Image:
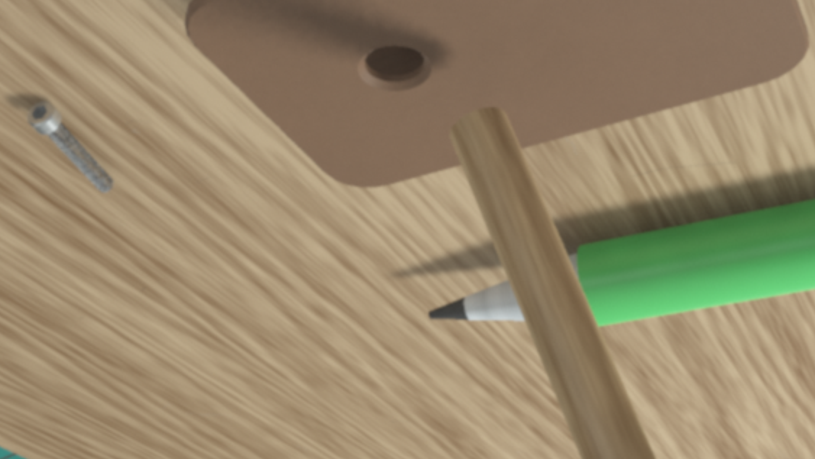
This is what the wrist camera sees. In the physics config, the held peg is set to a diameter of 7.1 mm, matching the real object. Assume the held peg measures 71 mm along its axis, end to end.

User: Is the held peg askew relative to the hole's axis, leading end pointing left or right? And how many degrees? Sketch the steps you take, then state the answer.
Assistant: Leading end at x=478, y=126
30 mm back along its center line: x=572, y=350
If it were straight, that would be at x=486, y=361
The difference has a component of 87.3 px right
At about 9.43 px/mm, that's 87.3 / 9.43 = 9.3 mm
Its back end leans asin(9.3 / 30) = 18° that way, so its leading end points left
Answer: Left, 18°
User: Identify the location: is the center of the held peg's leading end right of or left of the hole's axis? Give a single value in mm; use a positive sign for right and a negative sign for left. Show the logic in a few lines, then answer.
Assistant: Leading end at x=478, y=126, hole at x=394, y=69
Gap along the axis ≈ 8.3 mm
Pushed straight in, it lands at x=476, y=68
Its miss has a component of 81.3 px right
Scale that way ≈ 8.38 px/mm
Offset = 81.3 / 8.38 = 9.7 mm
Answer: 9.7
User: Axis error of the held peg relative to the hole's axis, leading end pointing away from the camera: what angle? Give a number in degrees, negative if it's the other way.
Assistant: -2
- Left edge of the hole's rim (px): x=364, y=69
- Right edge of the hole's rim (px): x=425, y=68
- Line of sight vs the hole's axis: 53°
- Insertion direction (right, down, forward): [0.00, -0.89, 0.45]
